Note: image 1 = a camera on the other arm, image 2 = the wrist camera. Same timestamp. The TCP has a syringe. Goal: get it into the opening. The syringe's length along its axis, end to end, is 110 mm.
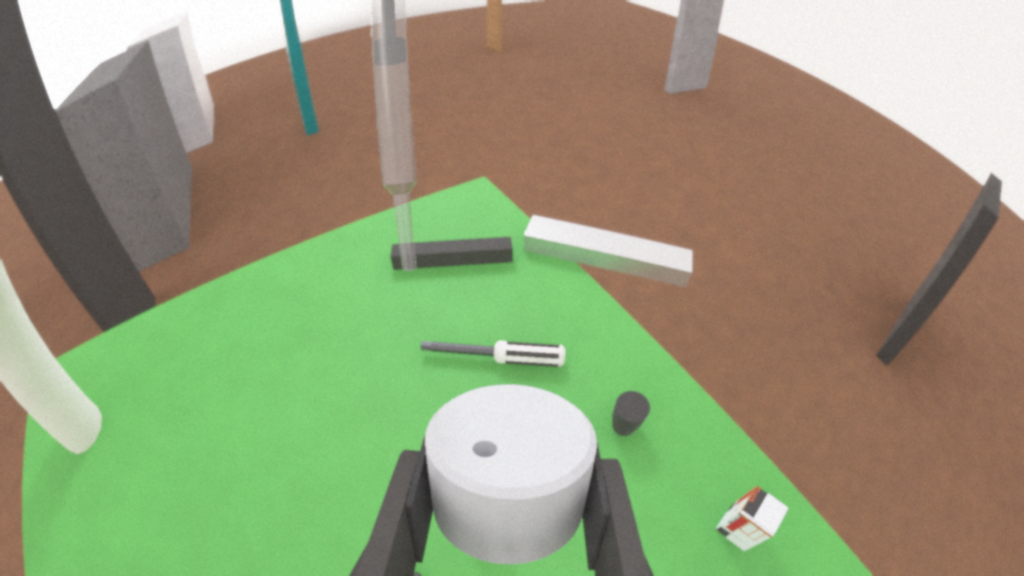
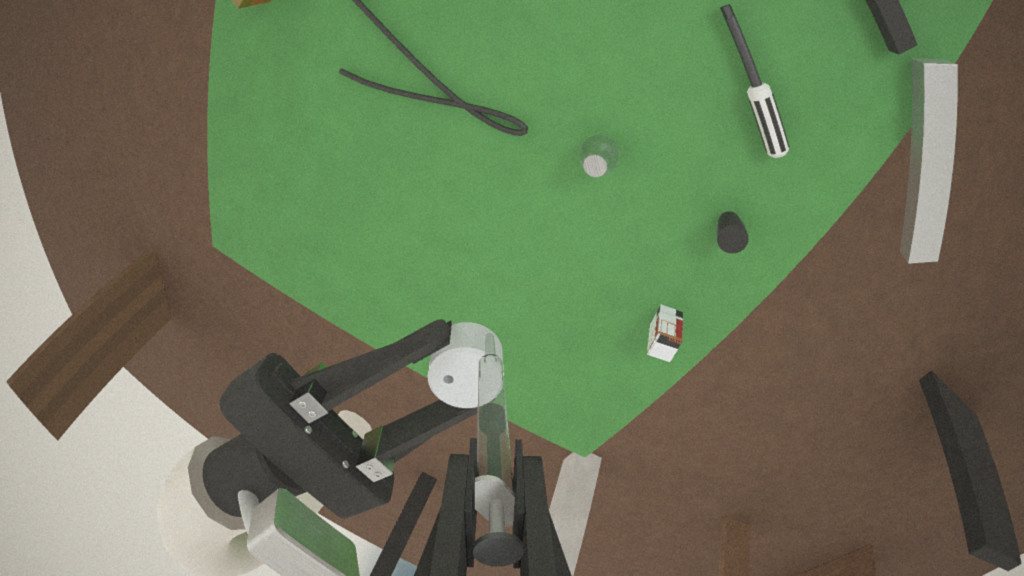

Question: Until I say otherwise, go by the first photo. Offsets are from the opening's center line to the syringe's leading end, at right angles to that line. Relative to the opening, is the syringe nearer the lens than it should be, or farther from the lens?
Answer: Farther
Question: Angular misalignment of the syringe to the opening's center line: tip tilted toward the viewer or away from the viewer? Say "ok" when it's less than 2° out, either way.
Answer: toward
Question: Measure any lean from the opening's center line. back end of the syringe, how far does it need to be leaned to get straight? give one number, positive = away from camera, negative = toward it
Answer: -5°
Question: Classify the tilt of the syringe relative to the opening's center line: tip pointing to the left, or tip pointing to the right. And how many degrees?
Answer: right, 5°
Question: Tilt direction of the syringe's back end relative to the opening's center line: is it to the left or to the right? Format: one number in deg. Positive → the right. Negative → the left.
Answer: -5
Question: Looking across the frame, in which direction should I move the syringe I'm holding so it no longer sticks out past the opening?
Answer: To the right.
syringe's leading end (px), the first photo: (409, 269)
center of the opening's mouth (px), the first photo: (484, 448)
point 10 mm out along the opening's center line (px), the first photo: (484, 413)
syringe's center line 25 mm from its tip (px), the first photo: (399, 177)
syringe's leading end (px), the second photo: (489, 337)
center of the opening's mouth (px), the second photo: (448, 379)
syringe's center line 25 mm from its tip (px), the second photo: (490, 366)
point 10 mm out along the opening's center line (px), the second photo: (447, 391)
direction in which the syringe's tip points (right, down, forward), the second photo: [-0.06, -0.33, 0.94]
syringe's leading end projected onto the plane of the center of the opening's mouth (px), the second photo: (489, 308)
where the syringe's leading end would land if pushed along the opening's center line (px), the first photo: (414, 350)
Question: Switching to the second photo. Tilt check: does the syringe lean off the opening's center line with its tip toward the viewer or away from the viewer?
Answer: away
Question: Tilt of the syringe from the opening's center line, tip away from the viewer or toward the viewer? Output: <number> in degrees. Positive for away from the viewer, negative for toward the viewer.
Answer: +6
